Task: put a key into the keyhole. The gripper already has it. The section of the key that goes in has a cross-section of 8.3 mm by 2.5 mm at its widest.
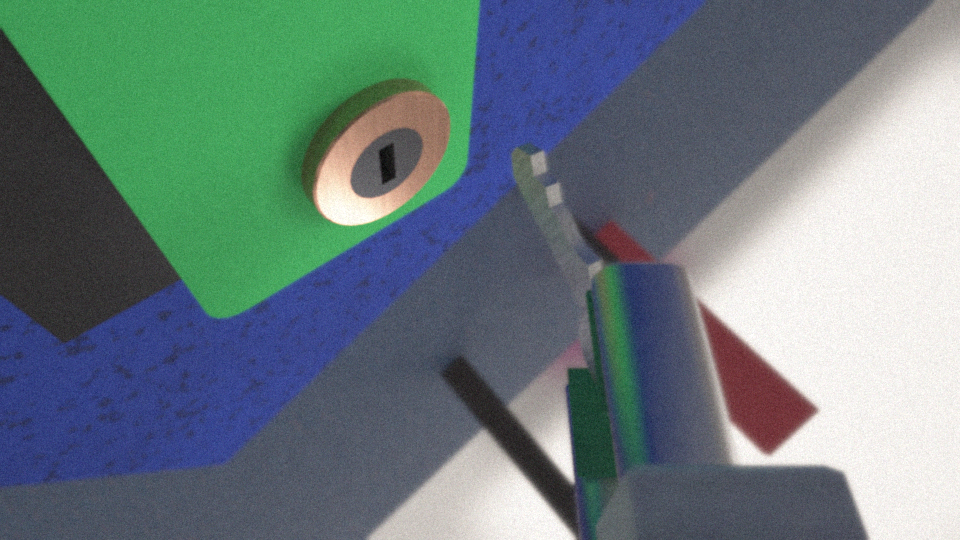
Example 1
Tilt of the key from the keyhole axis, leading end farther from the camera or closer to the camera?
Closer
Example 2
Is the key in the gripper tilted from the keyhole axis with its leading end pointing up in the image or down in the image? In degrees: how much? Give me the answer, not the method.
Up, 18 degrees
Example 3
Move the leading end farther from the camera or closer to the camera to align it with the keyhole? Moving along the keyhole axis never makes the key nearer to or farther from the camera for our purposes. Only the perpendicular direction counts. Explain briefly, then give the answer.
Leading end at (519, 148), keyhole at (387, 164)
Gap along the axis ≈ 11.8 mm
Pushed straight in, it lands at (474, 106)
Its miss has a component of 23.2 px farther from the camera
Scale that way ≈ 3.34 px/mm
Offset = 23.2 / 3.34 = 6.9 mm
=> Closer
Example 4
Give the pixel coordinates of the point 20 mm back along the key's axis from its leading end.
(576, 256)
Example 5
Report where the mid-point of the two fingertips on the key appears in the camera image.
(617, 333)
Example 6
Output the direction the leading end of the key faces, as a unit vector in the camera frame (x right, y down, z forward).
[-0.44, -0.89, 0.11]
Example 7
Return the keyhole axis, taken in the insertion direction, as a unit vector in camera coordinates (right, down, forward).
[-0.64, -0.68, 0.36]
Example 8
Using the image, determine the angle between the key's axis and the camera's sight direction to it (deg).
75 degrees
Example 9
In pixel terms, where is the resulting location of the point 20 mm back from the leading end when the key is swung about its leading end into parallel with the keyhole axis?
(606, 228)
